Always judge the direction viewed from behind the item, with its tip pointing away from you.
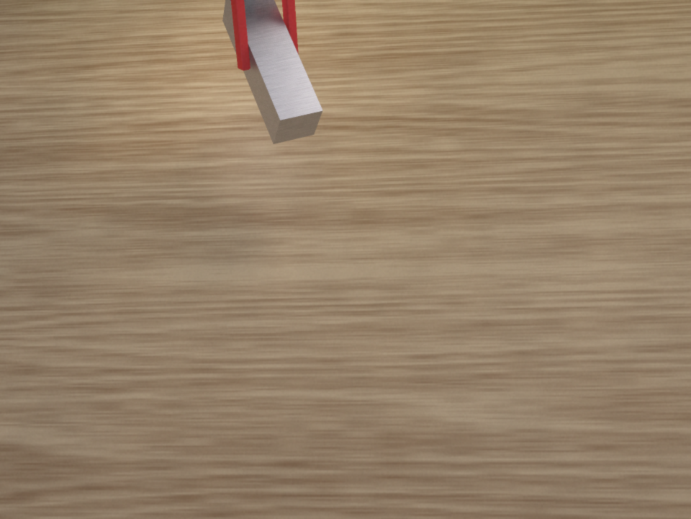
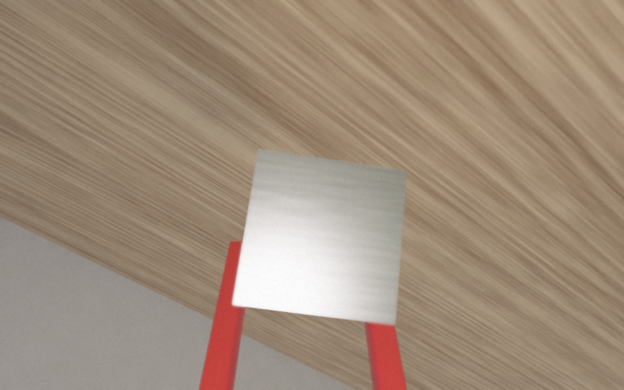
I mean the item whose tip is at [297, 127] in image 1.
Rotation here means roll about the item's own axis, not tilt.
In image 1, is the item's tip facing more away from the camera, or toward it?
Toward

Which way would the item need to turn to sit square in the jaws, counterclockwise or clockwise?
Counterclockwise

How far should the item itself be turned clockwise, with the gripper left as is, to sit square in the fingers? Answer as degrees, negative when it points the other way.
-7
